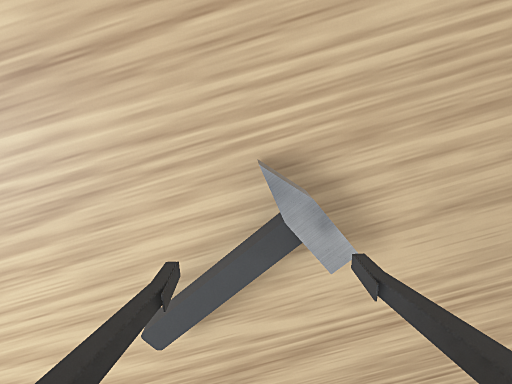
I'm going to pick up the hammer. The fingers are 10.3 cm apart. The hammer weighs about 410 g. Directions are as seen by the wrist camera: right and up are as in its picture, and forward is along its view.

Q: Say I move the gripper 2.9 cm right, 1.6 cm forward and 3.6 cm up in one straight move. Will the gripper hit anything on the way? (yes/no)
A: no
